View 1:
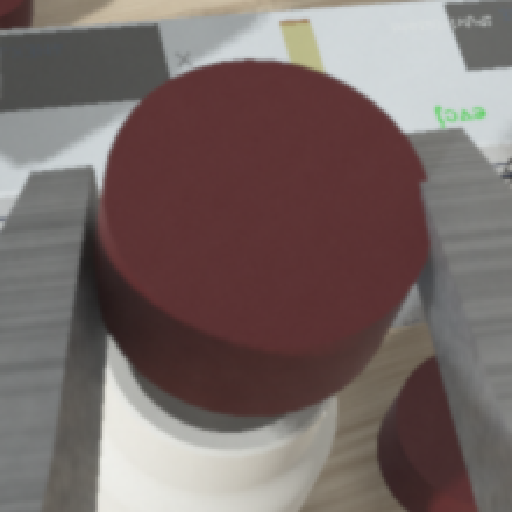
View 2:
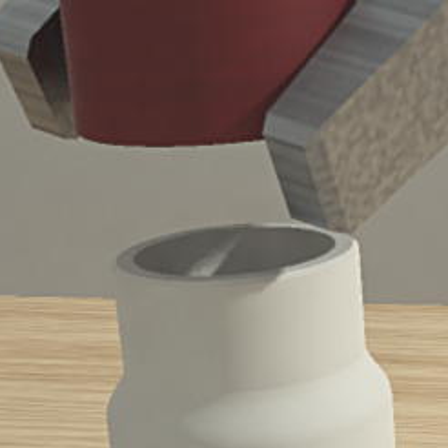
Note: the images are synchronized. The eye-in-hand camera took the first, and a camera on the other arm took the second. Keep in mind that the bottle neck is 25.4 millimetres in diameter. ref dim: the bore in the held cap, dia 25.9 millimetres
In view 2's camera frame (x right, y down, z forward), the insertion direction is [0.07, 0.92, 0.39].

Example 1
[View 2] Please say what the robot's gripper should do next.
It's lined up and straight, so slide it straight on.
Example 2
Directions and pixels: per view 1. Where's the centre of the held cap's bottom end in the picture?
(245, 274)
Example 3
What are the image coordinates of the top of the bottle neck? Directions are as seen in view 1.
(225, 335)
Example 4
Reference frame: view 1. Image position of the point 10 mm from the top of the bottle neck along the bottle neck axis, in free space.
(239, 291)
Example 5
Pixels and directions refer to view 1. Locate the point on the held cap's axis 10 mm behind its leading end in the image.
(262, 222)
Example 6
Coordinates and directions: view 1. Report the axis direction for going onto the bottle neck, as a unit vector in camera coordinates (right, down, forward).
[-0.20, 0.55, 0.81]
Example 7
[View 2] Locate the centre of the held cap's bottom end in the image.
(220, 120)
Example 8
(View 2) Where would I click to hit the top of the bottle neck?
(234, 250)
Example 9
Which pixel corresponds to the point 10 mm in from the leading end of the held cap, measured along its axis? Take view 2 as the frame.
(211, 16)
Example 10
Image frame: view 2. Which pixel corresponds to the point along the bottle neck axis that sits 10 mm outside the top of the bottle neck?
(225, 151)
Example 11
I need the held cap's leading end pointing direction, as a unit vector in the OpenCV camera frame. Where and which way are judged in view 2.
[0.06, 0.92, 0.38]
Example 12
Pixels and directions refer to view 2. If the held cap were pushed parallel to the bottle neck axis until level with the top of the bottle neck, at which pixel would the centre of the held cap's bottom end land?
(233, 250)
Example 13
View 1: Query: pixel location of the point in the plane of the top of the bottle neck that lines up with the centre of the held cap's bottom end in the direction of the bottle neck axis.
(225, 334)
